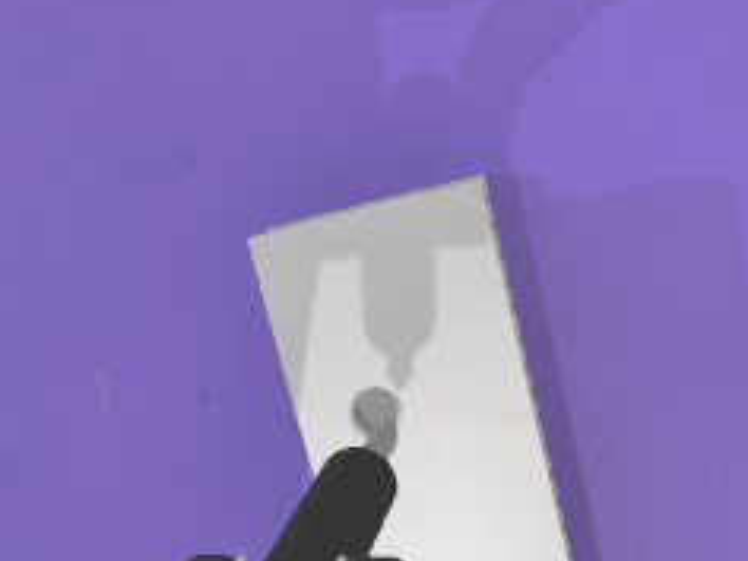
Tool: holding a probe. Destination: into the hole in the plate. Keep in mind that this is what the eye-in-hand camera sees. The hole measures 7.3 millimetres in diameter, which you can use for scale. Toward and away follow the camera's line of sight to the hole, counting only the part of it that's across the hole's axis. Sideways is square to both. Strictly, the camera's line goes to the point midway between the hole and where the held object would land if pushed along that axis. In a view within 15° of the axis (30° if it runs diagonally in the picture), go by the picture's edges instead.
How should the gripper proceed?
Tilt the probe's rear end 3° right and 8° towards the camera, pivoting on its tip. Shift the probe 3.1 mm left and 1.8 mm away from the camera. Then slide it straight in.
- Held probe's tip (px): (392, 421)
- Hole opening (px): (376, 413)
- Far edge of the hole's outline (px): (367, 432)
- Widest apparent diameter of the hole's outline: 43 px
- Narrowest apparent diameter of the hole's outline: 42 px
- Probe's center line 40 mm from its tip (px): (333, 530)
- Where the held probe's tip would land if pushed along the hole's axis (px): (397, 411)
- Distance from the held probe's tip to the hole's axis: 3.6 mm
